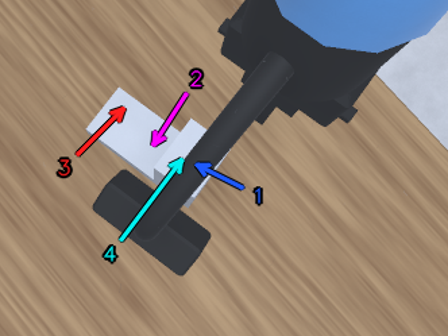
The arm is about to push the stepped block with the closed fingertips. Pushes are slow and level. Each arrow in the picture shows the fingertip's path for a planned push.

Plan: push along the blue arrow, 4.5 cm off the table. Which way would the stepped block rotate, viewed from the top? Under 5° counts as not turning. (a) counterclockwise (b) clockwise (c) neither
c
